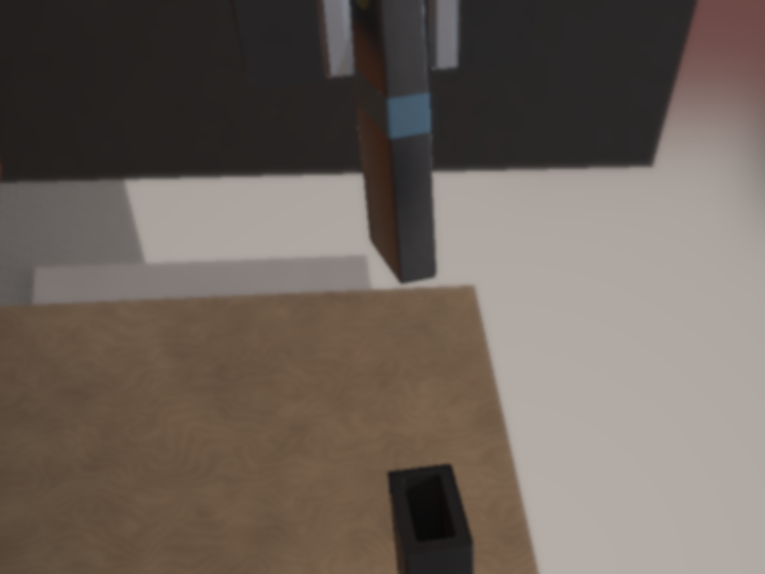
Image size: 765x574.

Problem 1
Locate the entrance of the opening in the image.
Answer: [428, 506]

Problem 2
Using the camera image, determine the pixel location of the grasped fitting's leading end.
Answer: [402, 259]

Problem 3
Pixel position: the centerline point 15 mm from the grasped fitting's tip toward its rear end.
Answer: [388, 68]

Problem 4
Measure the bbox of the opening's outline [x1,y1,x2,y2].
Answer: [402, 472, 457, 542]

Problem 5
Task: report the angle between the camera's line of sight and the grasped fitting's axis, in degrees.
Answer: 63.3°

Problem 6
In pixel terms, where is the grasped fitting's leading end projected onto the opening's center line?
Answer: [416, 326]

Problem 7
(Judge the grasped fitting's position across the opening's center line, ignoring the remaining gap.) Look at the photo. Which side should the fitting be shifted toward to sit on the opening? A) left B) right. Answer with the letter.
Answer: B

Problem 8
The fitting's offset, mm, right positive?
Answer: -0.7 mm

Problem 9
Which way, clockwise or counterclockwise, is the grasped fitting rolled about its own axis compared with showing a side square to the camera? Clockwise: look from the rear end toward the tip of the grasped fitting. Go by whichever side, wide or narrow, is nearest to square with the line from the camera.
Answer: Counterclockwise

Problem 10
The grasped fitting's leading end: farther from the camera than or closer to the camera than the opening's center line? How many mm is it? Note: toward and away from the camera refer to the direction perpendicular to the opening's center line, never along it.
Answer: Farther, 10.8 mm

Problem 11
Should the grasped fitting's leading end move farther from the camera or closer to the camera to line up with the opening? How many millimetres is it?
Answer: Closer, 10.8 mm

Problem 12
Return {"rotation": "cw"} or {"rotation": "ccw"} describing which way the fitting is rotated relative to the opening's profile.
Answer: {"rotation": "ccw"}

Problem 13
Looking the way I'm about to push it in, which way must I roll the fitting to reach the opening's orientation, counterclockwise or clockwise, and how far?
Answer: Clockwise, 10.9°.

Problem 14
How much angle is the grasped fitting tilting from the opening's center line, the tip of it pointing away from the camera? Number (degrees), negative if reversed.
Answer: -0.8
